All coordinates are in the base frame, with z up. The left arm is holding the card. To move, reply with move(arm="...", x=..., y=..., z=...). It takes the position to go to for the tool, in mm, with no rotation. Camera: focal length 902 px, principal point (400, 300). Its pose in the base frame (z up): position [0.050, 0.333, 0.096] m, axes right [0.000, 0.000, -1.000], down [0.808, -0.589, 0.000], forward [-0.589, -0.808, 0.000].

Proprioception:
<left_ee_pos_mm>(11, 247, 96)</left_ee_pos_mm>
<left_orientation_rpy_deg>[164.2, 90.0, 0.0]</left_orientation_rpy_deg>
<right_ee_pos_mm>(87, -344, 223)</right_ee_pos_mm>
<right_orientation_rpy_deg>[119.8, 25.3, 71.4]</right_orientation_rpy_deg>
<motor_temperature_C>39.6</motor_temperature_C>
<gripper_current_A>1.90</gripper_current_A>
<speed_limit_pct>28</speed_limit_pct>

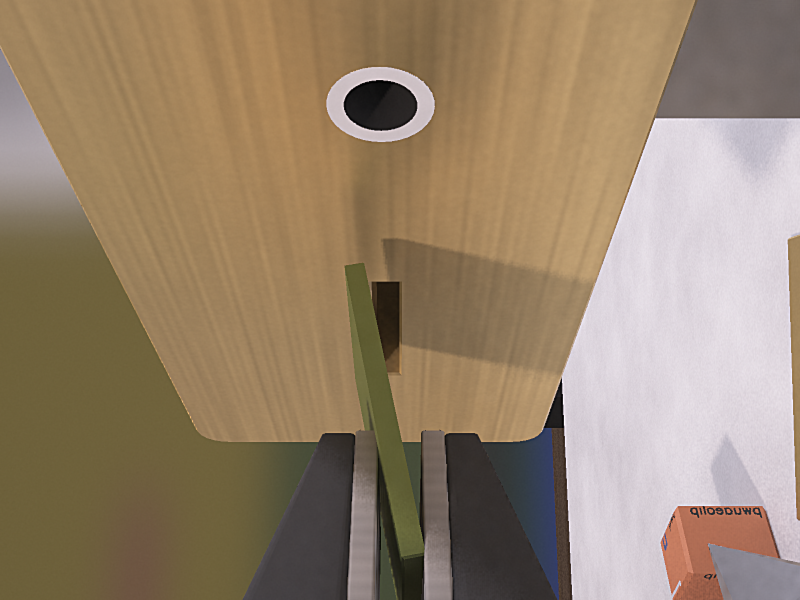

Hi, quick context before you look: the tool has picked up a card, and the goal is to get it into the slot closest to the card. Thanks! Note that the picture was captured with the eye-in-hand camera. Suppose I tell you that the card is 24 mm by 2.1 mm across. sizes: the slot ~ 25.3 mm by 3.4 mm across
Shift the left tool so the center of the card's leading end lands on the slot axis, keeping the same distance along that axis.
move(arm="left", x=10, y=235, z=93)
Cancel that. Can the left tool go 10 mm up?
move(arm="left", x=11, y=247, z=106)
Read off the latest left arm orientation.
[164.2, 90.0, 0.0]
